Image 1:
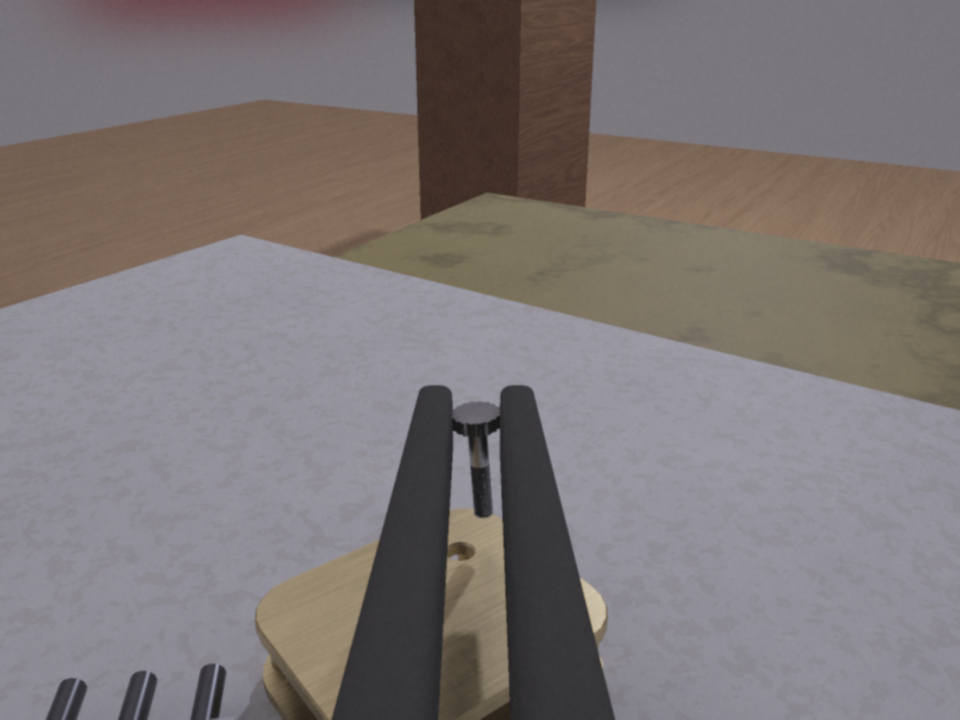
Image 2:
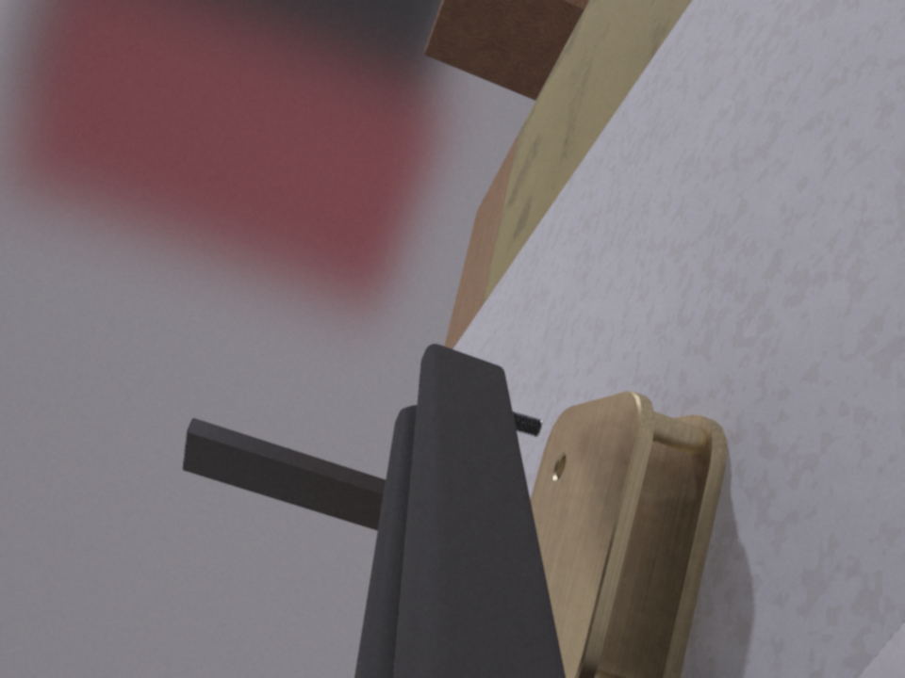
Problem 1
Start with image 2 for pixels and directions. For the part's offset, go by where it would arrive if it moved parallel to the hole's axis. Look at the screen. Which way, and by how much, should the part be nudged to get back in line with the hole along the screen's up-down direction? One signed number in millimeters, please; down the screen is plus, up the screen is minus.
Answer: +6 mm

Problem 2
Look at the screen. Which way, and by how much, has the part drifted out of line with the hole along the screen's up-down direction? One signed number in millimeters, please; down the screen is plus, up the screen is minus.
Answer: -6 mm

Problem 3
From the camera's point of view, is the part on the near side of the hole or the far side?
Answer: The far side.
